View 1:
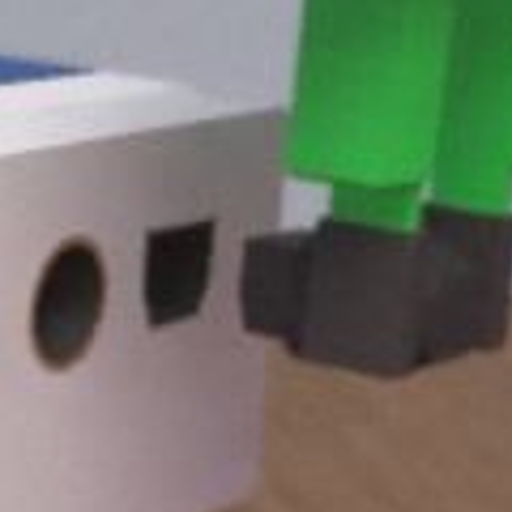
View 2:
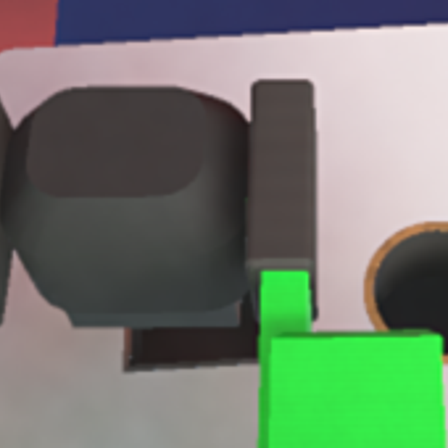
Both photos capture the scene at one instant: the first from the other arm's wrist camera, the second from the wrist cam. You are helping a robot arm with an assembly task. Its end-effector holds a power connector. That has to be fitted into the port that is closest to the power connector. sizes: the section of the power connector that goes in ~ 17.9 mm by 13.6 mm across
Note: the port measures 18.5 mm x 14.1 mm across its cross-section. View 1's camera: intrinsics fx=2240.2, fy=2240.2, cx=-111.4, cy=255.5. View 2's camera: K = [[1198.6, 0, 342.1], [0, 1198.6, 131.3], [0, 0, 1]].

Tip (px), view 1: [269, 279]
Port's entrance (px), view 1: [178, 274]
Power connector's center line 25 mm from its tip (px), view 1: [434, 312]
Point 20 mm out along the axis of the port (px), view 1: [303, 300]
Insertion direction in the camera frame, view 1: [-0.78, -0.17, 0.60]
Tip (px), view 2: [161, 270]
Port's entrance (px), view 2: [208, 305]
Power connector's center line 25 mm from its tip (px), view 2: [123, 157]
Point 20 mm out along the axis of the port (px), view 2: [188, 230]
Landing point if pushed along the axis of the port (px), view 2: [175, 314]
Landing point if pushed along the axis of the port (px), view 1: [192, 263]

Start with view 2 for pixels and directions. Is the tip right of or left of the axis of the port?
Left

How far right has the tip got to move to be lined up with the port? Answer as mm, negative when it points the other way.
4

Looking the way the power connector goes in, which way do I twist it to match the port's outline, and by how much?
Counterclockwise, 3°

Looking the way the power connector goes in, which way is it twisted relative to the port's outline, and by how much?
Clockwise, 3°
